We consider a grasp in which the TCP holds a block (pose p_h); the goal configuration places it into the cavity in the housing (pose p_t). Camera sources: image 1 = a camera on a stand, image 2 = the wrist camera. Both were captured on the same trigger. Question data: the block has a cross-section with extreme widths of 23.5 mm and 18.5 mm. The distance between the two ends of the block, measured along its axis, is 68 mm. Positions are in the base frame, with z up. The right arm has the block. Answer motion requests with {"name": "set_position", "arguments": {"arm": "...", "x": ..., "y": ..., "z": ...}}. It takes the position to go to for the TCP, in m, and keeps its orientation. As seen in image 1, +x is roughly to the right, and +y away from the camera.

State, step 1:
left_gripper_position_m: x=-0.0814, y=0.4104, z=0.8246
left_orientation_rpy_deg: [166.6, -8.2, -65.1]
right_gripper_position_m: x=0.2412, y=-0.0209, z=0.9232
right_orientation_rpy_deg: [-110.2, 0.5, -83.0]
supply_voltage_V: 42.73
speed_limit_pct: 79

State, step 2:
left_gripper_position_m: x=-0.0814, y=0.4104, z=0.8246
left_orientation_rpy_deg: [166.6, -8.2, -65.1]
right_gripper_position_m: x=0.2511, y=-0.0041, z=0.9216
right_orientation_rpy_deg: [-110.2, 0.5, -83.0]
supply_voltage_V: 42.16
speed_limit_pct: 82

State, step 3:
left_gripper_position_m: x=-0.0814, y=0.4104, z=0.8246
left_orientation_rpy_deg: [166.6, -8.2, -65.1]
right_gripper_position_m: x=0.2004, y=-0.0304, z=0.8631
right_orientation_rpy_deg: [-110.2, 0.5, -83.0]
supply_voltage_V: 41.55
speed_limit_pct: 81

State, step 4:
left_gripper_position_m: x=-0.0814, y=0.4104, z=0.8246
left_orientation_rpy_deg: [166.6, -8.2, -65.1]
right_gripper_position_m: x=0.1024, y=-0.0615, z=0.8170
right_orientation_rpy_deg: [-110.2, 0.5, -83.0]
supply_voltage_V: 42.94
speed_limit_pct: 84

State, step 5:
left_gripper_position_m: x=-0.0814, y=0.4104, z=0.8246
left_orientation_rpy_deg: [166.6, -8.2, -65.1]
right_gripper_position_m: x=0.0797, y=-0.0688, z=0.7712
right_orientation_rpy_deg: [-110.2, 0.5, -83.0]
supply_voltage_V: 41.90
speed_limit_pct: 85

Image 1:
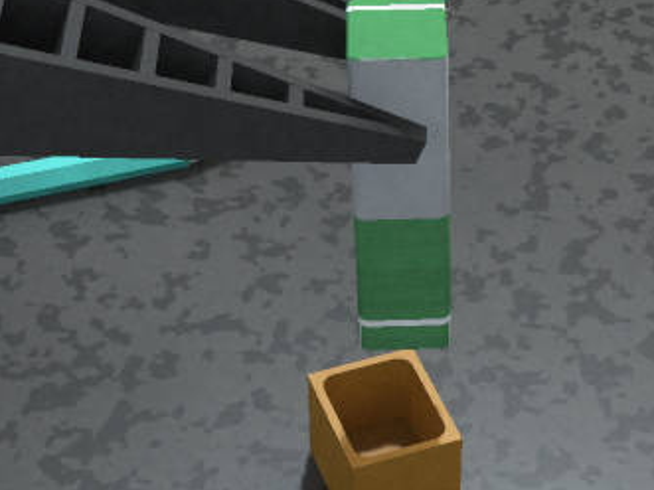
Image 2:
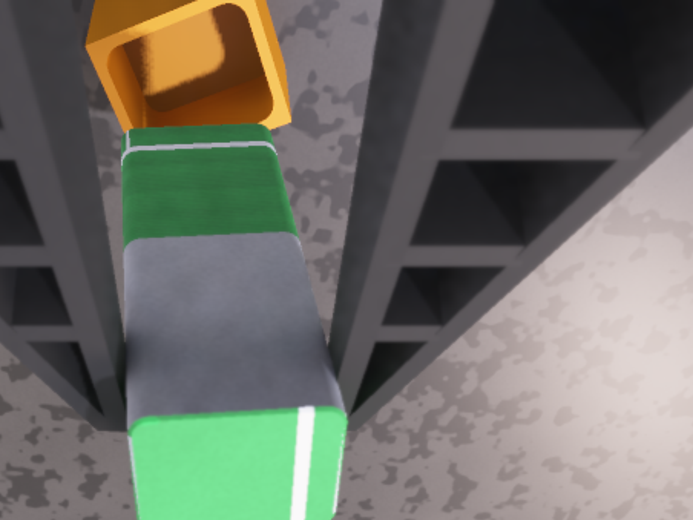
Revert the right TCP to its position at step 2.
{"name": "set_position", "arguments": {"arm": "right", "x": 0.2511, "y": -0.0041, "z": 0.9216}}

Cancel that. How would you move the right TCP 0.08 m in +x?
{"name": "set_position", "arguments": {"arm": "right", "x": 0.1597, "y": -0.0688, "z": 0.7712}}
